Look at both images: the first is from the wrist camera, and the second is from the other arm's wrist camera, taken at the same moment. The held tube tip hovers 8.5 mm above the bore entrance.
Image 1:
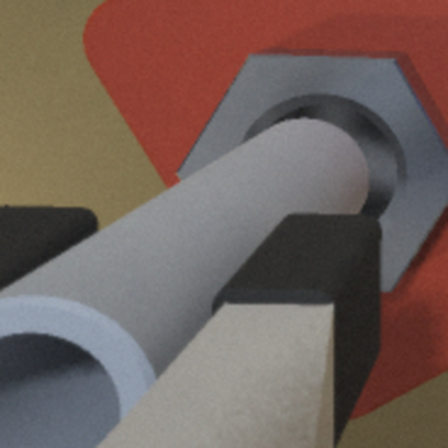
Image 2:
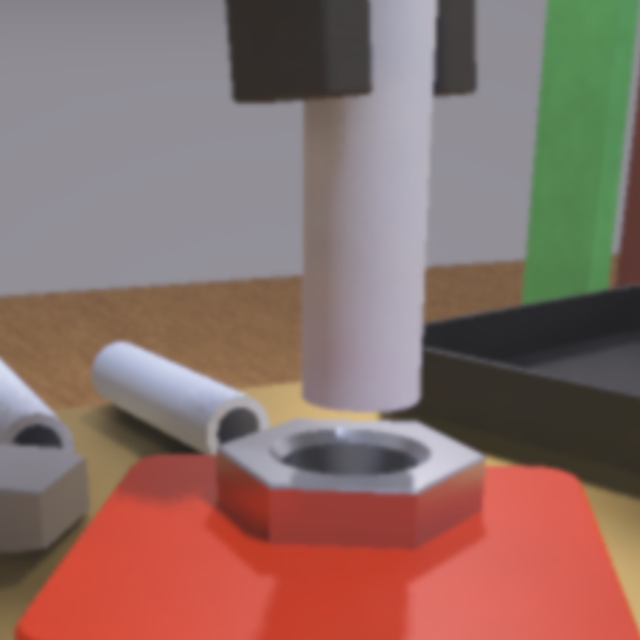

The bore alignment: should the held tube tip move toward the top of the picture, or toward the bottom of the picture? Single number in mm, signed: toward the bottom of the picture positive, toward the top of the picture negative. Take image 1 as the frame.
+2
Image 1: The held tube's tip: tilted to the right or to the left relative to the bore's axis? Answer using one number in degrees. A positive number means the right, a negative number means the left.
0
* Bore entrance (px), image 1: (321, 176)
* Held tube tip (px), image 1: (305, 179)
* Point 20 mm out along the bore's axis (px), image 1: (279, 212)
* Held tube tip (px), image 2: (360, 396)
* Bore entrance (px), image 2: (350, 450)
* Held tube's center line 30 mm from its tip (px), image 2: (365, 180)
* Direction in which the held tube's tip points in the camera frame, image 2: [0.00, 0.91, 0.41]
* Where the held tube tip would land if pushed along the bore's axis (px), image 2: (358, 452)
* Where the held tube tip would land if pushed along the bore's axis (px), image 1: (321, 165)
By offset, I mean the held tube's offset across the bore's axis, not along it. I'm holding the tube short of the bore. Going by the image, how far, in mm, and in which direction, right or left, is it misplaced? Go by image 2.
1 mm, right
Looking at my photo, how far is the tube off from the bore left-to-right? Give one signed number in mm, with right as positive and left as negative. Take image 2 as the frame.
+1 mm
